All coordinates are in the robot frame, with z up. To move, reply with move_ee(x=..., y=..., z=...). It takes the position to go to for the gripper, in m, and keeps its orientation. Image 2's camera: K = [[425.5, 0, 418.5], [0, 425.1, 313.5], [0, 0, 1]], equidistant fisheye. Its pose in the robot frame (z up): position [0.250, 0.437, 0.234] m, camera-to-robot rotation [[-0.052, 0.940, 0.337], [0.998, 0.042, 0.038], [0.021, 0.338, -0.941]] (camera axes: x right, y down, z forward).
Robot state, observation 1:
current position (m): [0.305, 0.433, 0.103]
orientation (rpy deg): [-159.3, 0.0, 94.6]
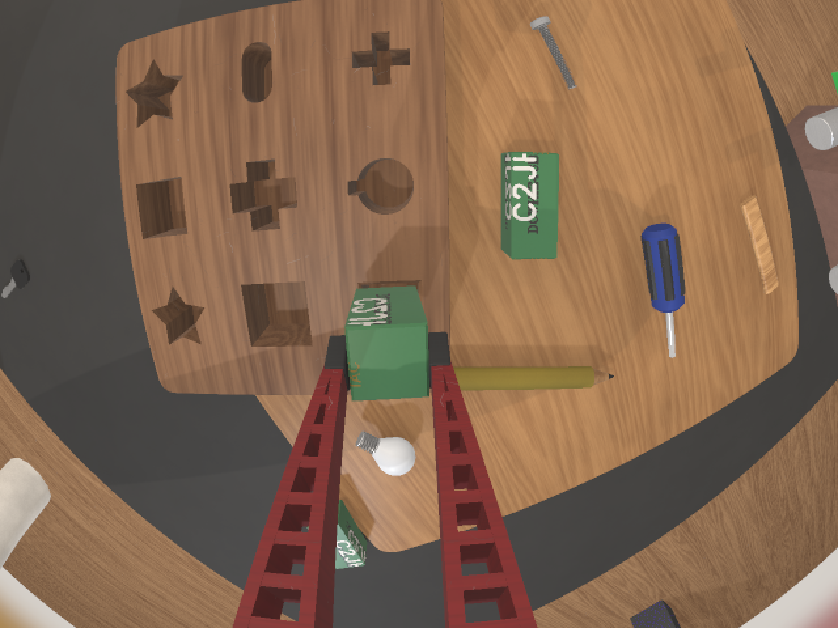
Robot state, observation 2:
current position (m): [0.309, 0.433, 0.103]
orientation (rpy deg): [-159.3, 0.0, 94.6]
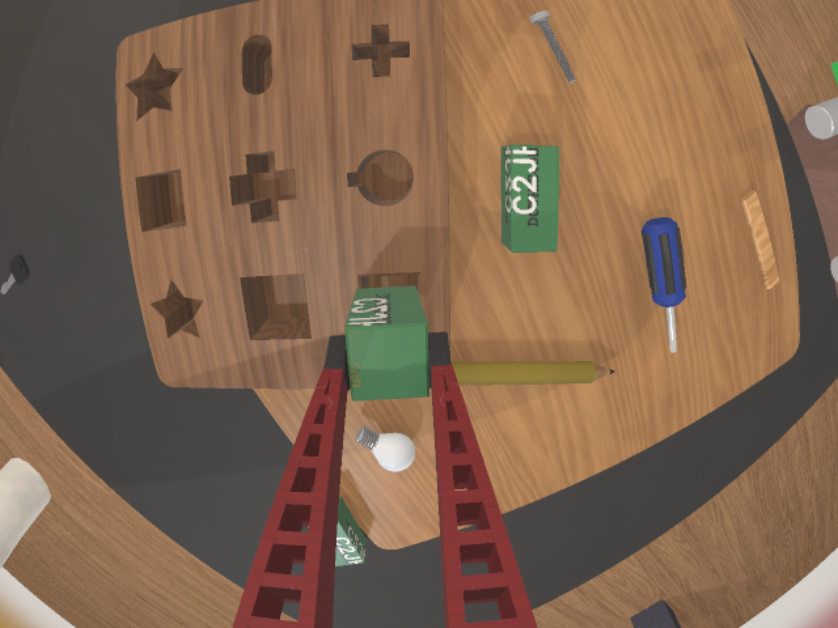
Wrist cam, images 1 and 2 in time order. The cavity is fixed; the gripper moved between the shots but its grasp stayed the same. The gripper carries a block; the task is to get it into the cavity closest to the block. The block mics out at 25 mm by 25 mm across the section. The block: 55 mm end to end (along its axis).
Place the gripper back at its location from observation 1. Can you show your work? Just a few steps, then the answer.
Now at [0.309, 0.433, 0.103]
Move by [-0.004, 0.000, 0.000]
x: 0.309 - 0.004 = 0.305
y: 0.433 + 0.000 = 0.433
z: 0.103 + 0.000 = 0.103
=> move_ee(x=0.305, y=0.433, z=0.103)
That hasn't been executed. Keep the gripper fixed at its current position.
move_ee(x=0.309, y=0.433, z=0.103)
